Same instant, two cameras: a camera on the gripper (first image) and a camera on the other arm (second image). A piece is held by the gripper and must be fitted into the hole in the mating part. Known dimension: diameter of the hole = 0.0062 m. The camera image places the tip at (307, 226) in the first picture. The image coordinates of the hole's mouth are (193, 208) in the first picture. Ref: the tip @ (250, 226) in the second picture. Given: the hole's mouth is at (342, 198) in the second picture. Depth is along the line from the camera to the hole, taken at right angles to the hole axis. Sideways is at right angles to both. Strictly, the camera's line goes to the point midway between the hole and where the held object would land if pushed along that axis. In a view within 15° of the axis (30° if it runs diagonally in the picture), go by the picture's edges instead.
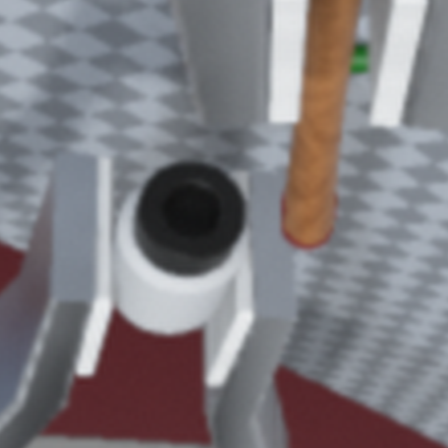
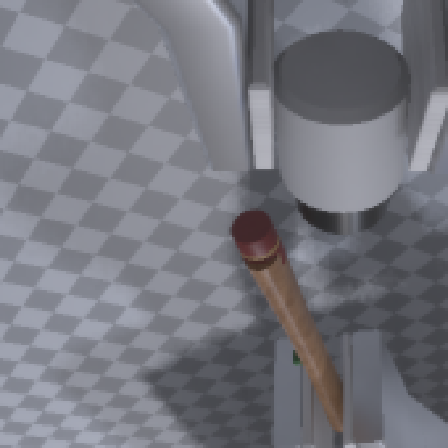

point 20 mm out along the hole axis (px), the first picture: (222, 132)
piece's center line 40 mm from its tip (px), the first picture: (325, 50)
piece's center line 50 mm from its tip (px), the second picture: (327, 383)
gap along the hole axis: 2.7 mm
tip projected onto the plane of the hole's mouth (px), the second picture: (248, 214)
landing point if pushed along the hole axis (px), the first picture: (301, 235)
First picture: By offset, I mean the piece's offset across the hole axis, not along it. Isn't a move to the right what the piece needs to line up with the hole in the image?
No
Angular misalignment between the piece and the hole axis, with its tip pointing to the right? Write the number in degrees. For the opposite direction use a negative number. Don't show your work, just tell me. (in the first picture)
10
